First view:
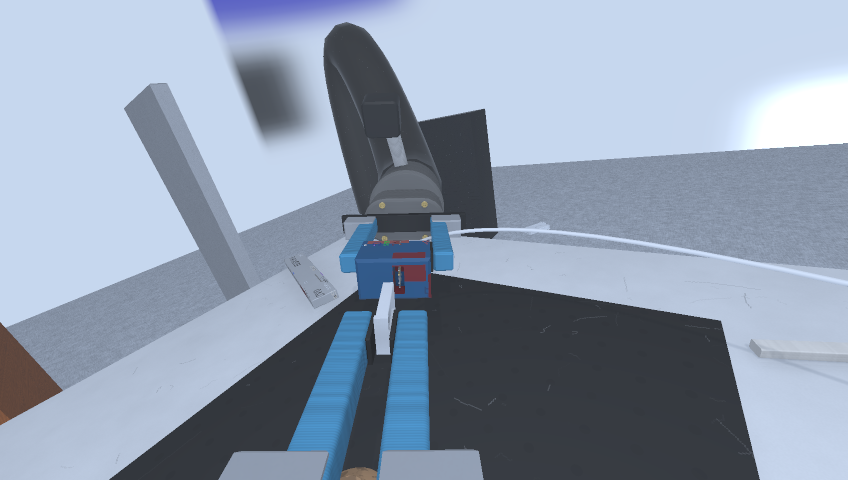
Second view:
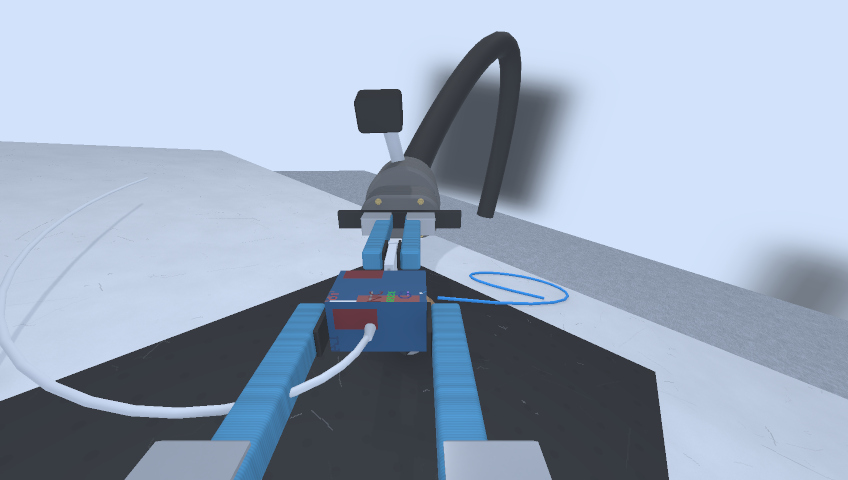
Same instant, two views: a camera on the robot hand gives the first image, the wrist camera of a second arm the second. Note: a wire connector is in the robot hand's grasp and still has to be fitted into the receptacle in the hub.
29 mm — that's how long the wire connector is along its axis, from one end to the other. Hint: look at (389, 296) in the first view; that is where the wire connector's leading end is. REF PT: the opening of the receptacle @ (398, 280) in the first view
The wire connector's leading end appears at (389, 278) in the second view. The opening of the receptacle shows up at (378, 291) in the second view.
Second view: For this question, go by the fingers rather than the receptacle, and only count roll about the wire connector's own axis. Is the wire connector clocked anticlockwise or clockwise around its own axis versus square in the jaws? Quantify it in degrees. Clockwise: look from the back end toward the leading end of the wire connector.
0°
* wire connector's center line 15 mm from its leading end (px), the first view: (386, 315)
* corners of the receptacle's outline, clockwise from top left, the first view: (392, 266), (403, 266), (405, 294), (394, 294)
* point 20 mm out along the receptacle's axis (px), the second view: (383, 271)
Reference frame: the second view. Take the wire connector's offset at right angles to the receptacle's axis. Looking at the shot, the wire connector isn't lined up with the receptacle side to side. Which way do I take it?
Left
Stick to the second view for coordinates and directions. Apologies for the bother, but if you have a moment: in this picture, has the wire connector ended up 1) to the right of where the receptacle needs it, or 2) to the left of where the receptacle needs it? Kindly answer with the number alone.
1
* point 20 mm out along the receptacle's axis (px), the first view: (395, 301)
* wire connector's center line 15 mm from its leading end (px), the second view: (391, 265)
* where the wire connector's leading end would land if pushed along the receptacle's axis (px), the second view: (386, 292)
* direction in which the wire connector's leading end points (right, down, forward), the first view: [0.00, -0.37, 0.93]
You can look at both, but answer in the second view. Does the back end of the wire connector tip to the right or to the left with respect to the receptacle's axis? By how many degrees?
0°
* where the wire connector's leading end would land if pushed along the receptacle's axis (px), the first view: (392, 281)
